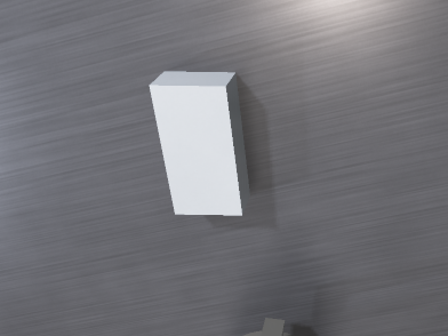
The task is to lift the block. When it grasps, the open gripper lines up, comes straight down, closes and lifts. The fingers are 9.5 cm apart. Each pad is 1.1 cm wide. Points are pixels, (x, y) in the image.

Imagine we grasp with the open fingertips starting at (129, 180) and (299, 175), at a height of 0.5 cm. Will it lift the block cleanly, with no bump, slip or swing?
Yes.
